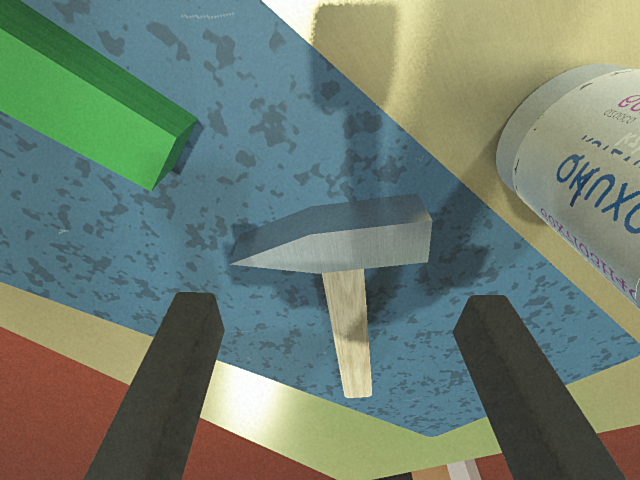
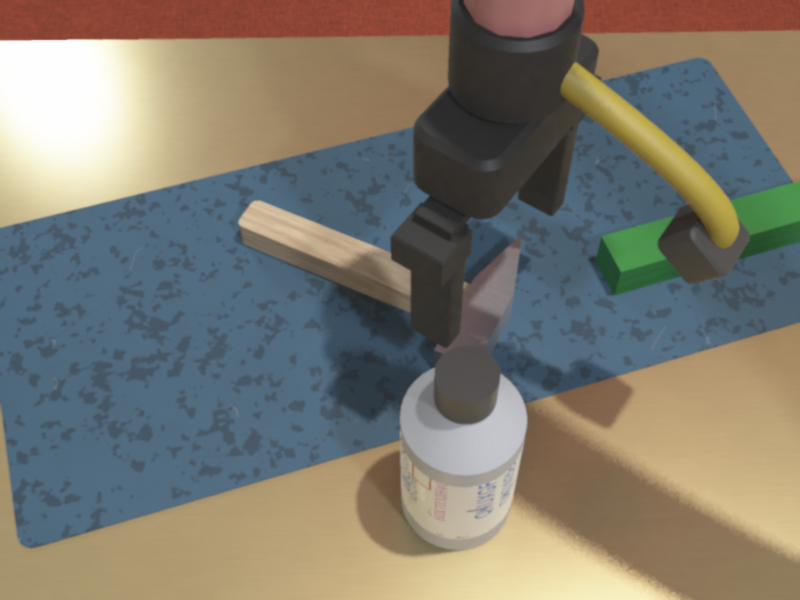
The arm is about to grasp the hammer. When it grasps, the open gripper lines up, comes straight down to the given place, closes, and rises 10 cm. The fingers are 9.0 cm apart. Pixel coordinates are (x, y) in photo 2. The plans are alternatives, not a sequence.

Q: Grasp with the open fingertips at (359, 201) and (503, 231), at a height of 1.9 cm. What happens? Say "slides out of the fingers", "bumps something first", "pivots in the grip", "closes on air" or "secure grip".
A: bumps something first

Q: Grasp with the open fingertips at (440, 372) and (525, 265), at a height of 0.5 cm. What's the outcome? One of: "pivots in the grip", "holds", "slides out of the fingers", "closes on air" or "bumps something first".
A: bumps something first

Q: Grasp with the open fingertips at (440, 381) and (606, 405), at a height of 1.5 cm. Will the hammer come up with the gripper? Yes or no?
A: No

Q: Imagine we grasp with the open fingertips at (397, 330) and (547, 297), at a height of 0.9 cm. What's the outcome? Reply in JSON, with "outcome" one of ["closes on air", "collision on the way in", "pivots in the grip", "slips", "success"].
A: {"outcome": "success"}

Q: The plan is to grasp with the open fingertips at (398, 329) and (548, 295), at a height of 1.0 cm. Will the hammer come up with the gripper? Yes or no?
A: Yes

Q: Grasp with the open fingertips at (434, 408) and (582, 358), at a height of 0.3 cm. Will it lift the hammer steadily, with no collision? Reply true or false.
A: false

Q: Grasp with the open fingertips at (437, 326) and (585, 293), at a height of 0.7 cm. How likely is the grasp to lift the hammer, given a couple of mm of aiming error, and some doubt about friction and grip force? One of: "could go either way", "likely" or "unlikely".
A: could go either way

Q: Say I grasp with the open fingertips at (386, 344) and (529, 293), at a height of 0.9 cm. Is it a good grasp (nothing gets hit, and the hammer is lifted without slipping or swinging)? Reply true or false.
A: true

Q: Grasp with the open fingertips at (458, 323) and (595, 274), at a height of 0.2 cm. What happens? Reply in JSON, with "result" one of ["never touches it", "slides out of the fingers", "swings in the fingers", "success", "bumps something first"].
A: {"result": "bumps something first"}
